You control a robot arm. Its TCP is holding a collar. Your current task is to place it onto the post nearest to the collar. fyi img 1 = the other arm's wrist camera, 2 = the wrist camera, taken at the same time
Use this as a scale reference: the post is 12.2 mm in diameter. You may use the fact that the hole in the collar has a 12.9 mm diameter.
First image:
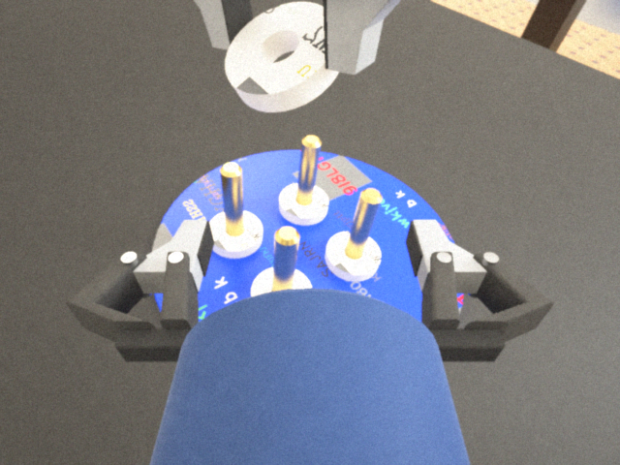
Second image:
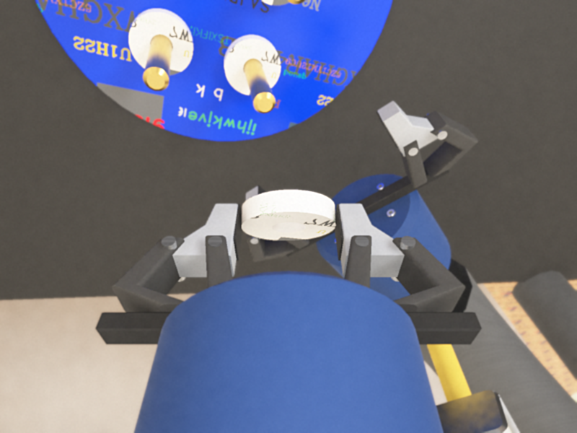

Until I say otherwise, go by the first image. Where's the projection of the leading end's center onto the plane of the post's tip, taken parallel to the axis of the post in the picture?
[277, 234]
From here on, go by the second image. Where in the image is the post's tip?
[265, 104]
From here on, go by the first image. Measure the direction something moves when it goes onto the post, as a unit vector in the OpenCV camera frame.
[-0.11, 0.65, 0.75]
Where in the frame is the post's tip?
[287, 233]
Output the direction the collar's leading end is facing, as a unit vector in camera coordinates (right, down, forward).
[0.30, 0.38, 0.88]
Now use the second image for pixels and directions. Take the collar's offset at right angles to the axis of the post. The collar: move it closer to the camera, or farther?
Closer
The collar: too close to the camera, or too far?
Too far
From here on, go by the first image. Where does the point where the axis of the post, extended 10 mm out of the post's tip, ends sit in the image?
[288, 219]
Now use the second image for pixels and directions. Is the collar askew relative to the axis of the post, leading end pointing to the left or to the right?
Right
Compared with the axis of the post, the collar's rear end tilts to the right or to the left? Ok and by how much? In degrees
15 degrees left
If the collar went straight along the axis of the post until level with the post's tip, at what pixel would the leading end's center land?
[259, 111]
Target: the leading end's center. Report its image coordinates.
[288, 208]
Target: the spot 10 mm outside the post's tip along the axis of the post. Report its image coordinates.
[267, 113]
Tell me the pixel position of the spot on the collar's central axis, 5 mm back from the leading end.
[288, 220]
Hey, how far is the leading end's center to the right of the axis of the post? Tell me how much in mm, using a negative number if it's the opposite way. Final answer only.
-3.9
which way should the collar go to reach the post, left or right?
right
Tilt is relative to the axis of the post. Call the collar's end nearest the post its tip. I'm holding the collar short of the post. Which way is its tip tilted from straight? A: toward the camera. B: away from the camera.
A
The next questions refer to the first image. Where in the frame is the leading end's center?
[288, 66]
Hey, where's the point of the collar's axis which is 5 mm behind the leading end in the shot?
[282, 54]
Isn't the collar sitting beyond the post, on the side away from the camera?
No
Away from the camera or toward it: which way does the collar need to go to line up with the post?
away
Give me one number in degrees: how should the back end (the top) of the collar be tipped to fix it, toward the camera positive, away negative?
-19°
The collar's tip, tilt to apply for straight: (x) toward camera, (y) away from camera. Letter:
x
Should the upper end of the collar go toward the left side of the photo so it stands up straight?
No
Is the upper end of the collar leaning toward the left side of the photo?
Yes
